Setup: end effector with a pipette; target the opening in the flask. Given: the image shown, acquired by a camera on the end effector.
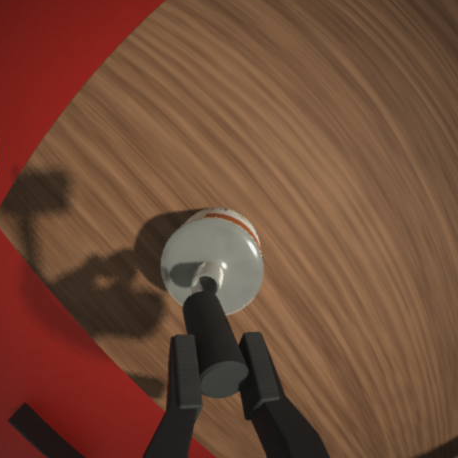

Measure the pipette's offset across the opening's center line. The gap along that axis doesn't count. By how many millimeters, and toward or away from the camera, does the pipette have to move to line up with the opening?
1.5 mm away from the camera.
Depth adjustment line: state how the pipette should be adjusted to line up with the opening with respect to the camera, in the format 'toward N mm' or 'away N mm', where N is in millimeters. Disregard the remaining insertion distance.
away 1.5 mm
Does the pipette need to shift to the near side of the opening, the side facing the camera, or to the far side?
far
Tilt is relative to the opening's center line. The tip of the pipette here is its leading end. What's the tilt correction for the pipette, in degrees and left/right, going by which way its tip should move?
19.0° right
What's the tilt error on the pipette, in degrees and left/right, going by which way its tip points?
19.0° left
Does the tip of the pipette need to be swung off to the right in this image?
Yes.
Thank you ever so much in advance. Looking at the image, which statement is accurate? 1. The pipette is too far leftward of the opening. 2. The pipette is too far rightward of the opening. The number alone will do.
1
